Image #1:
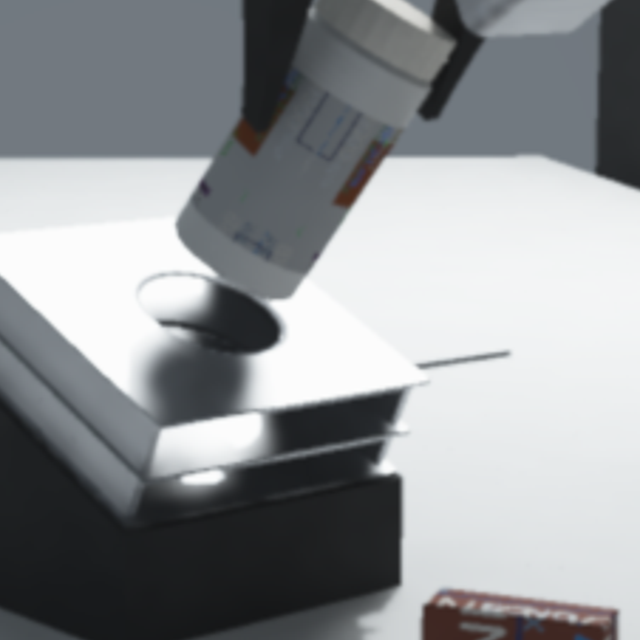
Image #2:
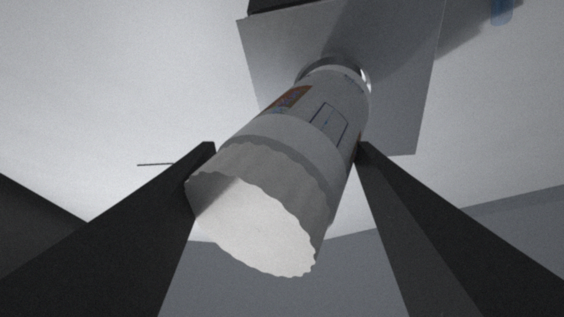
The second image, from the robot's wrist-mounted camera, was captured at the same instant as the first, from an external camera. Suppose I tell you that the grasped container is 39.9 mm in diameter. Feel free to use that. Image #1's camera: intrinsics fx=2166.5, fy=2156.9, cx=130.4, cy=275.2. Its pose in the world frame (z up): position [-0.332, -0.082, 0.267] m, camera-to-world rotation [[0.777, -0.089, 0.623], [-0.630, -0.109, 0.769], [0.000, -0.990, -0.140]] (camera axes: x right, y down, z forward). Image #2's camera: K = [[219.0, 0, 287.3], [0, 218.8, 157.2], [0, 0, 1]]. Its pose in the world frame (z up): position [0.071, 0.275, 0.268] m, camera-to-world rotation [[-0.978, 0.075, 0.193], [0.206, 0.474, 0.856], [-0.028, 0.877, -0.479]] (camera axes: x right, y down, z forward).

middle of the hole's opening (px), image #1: [212, 311]
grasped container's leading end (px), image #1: [230, 265]
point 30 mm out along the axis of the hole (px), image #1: [242, 220]
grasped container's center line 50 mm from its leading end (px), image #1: [325, 116]
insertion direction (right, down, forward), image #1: [-0.26, 0.85, 0.45]
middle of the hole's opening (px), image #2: [330, 94]
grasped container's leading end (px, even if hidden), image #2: [332, 102]
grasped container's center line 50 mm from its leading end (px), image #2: [297, 153]
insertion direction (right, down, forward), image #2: [0.11, -0.60, 0.79]
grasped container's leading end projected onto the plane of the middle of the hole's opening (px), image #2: [331, 92]
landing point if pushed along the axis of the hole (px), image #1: [214, 314]
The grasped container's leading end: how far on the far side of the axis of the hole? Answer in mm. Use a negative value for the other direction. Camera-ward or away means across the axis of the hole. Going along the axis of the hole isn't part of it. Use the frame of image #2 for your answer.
-1
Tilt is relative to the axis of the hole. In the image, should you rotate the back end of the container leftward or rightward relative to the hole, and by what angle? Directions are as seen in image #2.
Rightward, 17°
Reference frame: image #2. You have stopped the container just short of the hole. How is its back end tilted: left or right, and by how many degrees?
Left, 17°
